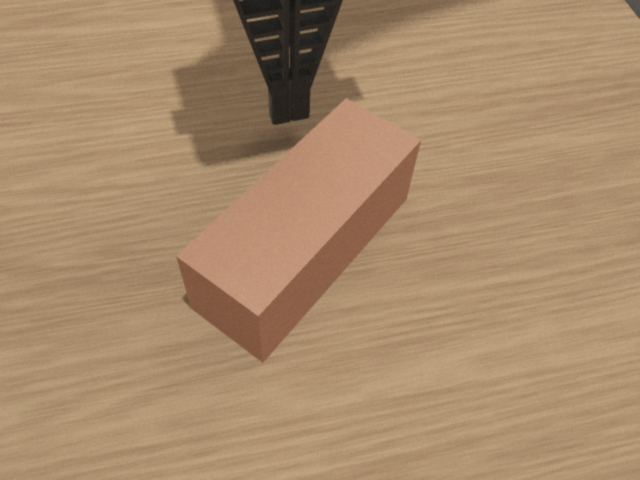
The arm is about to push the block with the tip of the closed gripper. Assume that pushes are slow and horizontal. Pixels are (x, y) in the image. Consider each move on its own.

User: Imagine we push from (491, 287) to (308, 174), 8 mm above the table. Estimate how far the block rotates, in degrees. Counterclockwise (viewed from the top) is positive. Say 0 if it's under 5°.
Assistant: 45

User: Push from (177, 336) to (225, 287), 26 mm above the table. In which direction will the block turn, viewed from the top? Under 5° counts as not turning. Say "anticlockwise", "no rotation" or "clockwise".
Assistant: no rotation

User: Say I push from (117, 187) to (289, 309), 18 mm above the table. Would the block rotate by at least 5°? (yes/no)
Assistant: yes

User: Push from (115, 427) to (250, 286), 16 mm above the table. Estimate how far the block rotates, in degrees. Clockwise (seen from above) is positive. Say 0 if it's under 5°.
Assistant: 0

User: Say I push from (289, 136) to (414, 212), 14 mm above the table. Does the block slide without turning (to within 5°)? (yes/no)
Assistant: no

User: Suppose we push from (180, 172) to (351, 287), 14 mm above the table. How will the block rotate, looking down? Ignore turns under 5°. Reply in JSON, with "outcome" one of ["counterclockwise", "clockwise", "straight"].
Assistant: {"outcome": "counterclockwise"}
